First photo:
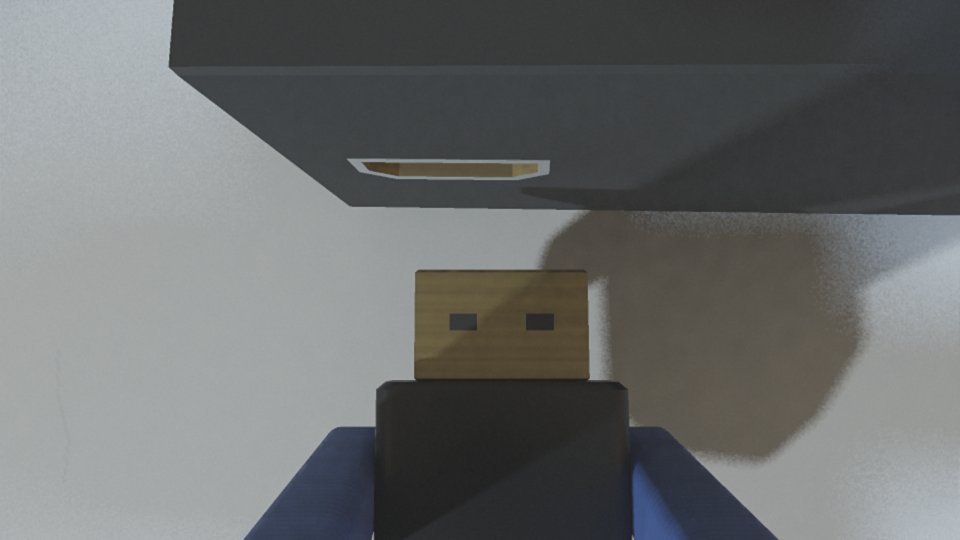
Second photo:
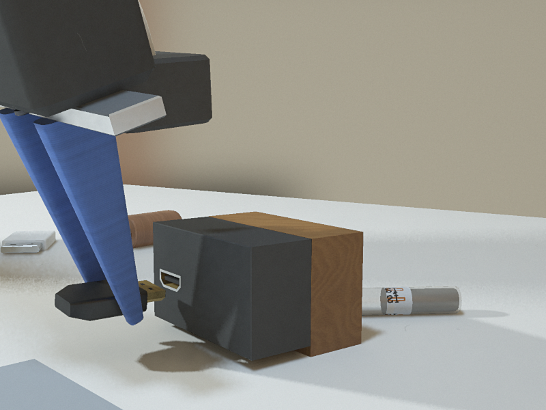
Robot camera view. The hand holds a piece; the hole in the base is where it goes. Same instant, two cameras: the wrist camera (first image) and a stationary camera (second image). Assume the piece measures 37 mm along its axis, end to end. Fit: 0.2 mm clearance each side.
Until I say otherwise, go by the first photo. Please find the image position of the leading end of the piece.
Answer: (500, 272)
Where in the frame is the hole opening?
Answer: (451, 169)
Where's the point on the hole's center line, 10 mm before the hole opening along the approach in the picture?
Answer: (447, 288)
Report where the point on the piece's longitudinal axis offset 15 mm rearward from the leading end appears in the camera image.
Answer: (501, 455)
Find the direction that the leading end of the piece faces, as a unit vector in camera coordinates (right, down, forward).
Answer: [0.00, -0.99, 0.13]
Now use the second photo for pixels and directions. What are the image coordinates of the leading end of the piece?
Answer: (156, 290)
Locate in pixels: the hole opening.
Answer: (170, 280)
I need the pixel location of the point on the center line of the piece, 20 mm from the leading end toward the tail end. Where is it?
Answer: (107, 298)
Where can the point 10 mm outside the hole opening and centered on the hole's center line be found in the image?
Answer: (146, 284)
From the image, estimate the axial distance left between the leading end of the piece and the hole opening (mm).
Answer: 8.4
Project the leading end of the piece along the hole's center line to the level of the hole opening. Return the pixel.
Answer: (175, 287)
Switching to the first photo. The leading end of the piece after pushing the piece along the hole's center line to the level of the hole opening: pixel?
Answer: (503, 175)
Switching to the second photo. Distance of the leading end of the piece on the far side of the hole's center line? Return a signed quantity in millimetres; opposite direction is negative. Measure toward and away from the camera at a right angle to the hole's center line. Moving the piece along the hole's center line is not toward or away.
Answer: -3.6
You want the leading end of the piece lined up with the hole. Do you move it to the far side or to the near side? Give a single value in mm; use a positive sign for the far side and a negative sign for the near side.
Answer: 3.6
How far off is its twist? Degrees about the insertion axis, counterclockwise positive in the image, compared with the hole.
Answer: -5
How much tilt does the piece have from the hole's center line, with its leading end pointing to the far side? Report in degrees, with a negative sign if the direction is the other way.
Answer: 2
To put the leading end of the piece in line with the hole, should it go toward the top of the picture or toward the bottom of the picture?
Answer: Up
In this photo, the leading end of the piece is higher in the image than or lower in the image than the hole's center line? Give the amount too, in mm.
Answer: 2.9 mm lower
